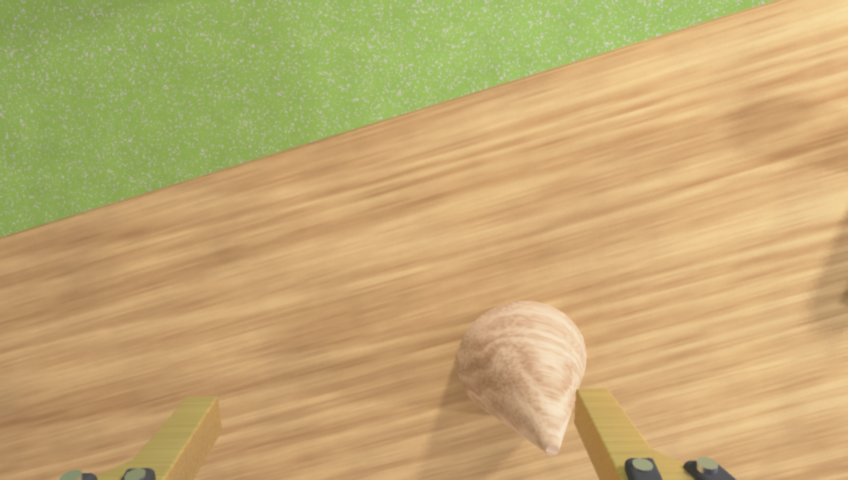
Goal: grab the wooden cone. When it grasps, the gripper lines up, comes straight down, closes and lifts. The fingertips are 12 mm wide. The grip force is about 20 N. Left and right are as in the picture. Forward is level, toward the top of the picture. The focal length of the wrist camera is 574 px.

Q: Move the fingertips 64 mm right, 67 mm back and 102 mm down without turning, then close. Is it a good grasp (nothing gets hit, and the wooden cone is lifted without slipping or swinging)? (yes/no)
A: yes

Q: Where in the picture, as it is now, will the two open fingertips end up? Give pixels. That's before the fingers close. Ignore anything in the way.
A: [426, 418] and [639, 413]

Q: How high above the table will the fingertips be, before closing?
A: 57 mm

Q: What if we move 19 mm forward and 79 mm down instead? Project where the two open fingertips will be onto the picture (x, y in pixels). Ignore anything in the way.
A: [278, 271] and [530, 265]

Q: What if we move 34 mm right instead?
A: [331, 414] and [686, 406]

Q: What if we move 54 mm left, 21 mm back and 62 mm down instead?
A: [146, 375] and [404, 370]

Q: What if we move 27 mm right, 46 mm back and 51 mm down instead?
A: [337, 442] and [600, 436]

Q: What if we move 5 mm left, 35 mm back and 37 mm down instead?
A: [248, 441] and [530, 435]

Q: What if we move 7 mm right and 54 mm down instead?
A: [282, 339] and [556, 333]

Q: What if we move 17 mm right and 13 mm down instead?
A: [286, 391] and [617, 384]
